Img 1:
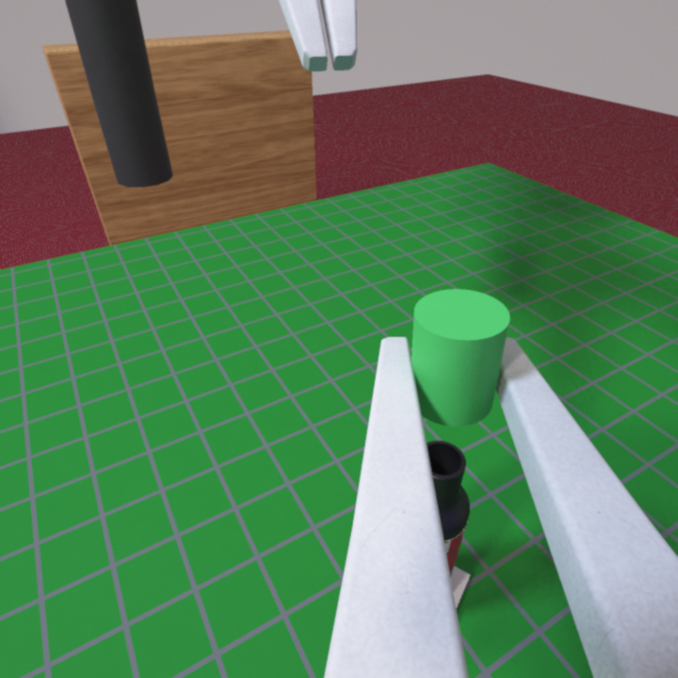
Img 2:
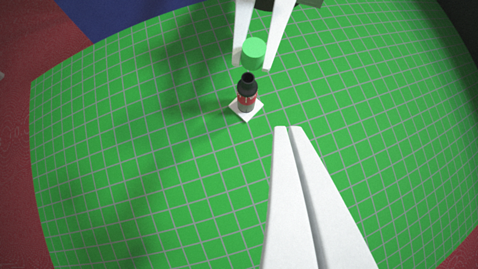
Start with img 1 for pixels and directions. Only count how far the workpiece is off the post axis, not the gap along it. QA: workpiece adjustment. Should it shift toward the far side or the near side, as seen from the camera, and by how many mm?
Far side, 3 mm
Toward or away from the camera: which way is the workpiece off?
Toward the camera
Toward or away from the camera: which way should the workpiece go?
Away from the camera
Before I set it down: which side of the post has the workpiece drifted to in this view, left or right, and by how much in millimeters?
Left, 1 millimeter
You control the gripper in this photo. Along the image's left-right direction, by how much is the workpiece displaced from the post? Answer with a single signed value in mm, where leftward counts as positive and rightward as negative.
+1 mm
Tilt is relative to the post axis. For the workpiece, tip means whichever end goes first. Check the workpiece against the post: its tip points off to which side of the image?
Right
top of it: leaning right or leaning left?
left
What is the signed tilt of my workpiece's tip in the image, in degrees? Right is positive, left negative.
3°
